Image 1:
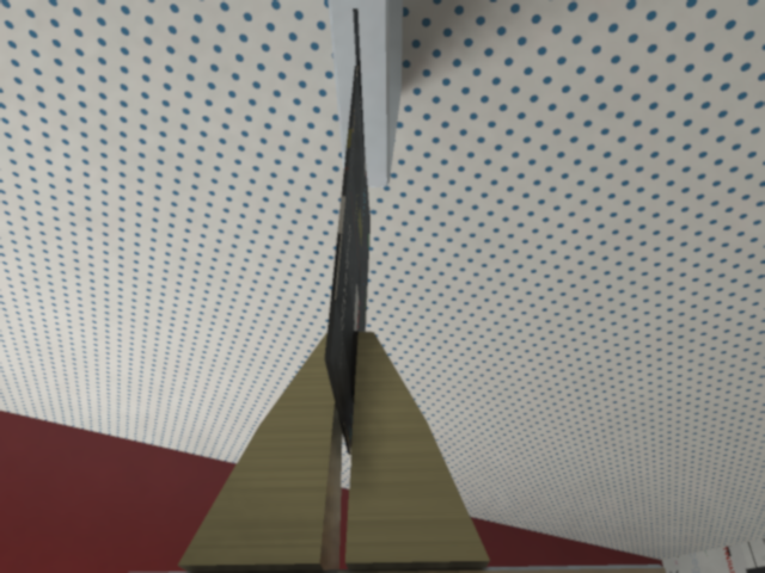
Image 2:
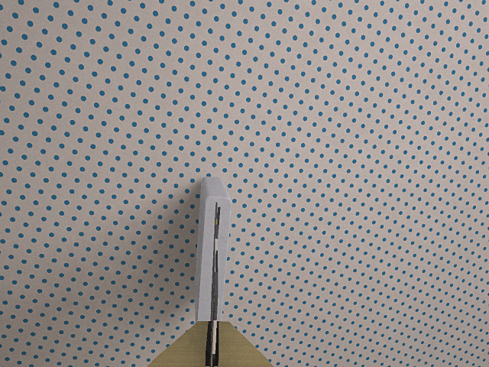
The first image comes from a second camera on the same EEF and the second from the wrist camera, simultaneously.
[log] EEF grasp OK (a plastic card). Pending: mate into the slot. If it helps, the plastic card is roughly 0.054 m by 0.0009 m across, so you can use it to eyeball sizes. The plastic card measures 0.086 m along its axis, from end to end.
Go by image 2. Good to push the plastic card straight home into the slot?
Not yet. Tilt the plastic card's tail end 4° to the right, pivoting on its tip. Move the plastic card 1 mm to the right and 8 mm away from the viewer. Then slide it straight in.
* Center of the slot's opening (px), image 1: (360, 103)
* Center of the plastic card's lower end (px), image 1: (363, 153)
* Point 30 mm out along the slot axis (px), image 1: (346, 165)
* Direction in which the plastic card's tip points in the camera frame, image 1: [0.02, -0.77, 0.64]
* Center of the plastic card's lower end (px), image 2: (214, 250)
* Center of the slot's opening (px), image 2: (215, 251)
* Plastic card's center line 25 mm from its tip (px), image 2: (213, 273)
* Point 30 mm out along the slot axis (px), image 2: (220, 277)
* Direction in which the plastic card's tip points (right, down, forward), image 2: [-0.09, -0.21, 0.97]
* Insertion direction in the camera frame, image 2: [-0.16, -0.22, 0.96]
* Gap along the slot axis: 15 mm
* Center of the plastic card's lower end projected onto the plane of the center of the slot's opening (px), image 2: (212, 239)
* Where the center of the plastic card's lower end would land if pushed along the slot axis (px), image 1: (369, 124)
